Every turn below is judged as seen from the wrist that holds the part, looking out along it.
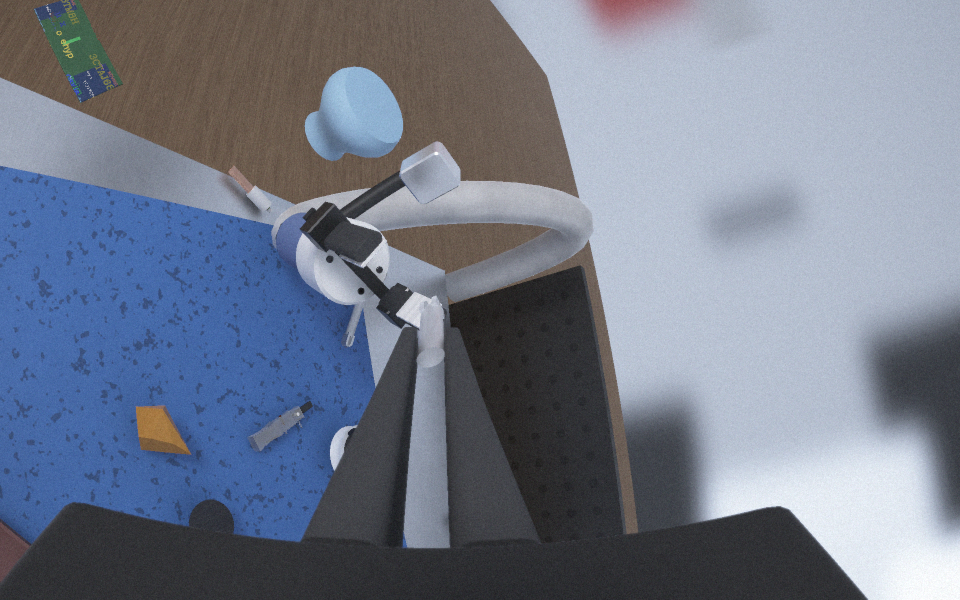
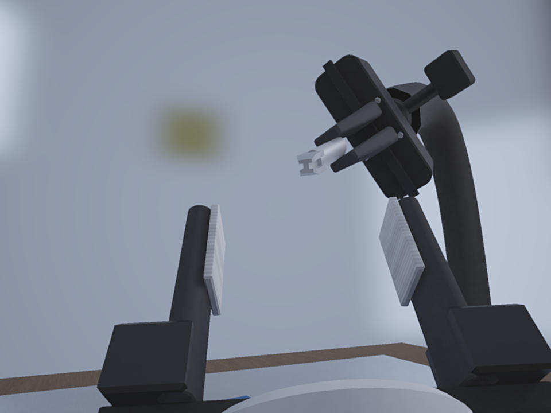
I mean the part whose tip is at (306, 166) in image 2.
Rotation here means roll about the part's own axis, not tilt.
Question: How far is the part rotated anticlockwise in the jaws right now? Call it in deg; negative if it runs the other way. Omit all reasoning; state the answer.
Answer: 26

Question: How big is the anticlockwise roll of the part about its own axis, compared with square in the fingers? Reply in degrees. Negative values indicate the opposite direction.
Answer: 26
